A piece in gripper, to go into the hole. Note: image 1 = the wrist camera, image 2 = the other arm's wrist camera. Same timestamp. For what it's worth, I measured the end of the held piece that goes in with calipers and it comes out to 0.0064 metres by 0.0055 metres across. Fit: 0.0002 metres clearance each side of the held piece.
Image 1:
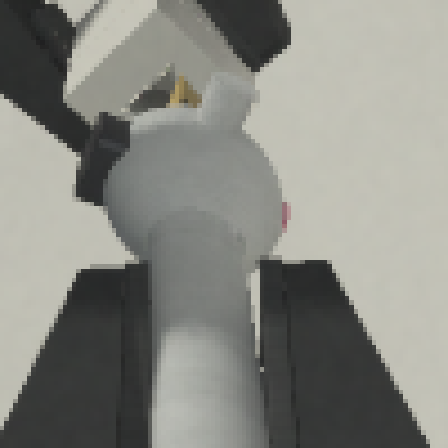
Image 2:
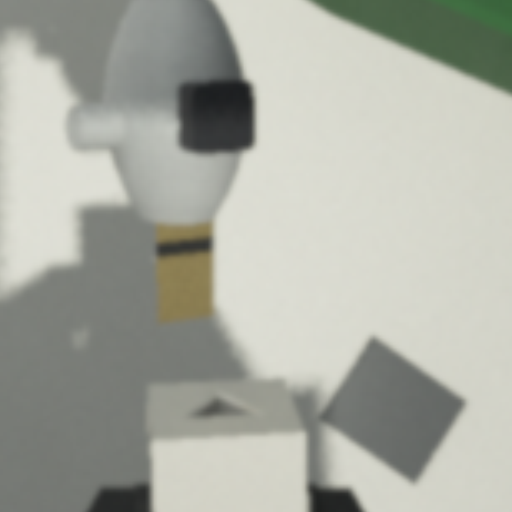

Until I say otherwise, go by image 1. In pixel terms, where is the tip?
[185, 105]
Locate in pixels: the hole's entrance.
[161, 102]
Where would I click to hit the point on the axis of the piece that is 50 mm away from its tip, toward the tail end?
[204, 355]
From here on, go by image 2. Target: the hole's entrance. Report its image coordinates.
[221, 407]
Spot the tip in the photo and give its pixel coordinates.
[178, 316]
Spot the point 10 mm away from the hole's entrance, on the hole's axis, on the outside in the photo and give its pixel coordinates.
[219, 311]
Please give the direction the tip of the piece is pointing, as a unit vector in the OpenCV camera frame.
[0.02, 1.00, 0.04]
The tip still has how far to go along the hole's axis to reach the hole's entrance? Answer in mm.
10 mm
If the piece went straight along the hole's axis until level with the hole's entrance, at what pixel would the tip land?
[181, 410]
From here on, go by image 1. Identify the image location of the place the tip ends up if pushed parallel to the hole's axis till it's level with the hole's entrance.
[185, 74]
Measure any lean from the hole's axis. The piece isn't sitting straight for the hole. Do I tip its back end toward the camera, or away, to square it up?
Toward
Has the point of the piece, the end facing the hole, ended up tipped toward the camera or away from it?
Toward the camera
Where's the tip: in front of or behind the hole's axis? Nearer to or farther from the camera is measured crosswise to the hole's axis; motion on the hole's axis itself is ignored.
In front
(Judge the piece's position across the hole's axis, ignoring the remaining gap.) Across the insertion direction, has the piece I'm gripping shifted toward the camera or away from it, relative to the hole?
It has shifted toward the camera.
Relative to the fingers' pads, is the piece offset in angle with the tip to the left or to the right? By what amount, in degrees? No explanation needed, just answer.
Left, 2°
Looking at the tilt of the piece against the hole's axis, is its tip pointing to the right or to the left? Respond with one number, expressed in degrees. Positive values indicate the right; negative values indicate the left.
-1
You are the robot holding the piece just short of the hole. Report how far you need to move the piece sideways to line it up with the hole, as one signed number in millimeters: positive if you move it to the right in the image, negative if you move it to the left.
-3 mm
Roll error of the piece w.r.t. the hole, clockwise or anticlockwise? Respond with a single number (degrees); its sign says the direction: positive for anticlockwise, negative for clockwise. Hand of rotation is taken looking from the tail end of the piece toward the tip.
+23
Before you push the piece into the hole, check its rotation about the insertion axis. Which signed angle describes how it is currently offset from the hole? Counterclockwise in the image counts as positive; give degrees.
+23°
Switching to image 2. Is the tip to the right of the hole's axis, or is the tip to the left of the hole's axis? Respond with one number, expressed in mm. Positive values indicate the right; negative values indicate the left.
-4
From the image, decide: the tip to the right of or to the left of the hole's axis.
Left
